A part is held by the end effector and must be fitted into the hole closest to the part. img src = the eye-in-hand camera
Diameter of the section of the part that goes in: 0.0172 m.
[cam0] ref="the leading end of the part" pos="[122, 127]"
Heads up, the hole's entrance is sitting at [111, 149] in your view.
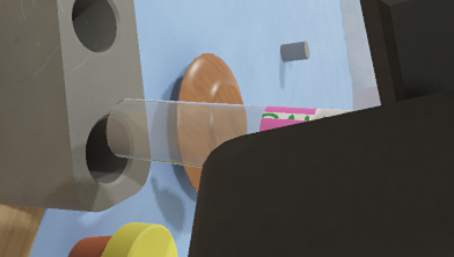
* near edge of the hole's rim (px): [88, 151]
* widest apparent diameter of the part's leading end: 53 px
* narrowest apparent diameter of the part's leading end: 30 px
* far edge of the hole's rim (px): [132, 148]
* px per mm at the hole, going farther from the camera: 2.1
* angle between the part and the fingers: 74°
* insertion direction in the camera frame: [-0.87, 0.14, 0.47]
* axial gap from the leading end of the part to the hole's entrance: 8.8 mm
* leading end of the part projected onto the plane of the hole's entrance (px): [100, 128]
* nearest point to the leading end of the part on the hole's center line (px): [133, 149]
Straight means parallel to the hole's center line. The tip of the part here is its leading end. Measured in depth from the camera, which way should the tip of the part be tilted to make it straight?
Away from the camera
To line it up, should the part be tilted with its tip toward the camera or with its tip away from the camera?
Tilt it 5° with its tip away from the camera.
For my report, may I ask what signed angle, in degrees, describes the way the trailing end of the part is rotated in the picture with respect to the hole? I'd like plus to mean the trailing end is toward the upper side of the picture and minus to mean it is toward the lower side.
-6°
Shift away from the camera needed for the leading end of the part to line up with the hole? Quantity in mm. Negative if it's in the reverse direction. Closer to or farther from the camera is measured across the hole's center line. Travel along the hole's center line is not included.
5.2
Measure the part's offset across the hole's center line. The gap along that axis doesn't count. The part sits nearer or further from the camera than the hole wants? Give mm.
Nearer, 5.2 mm.
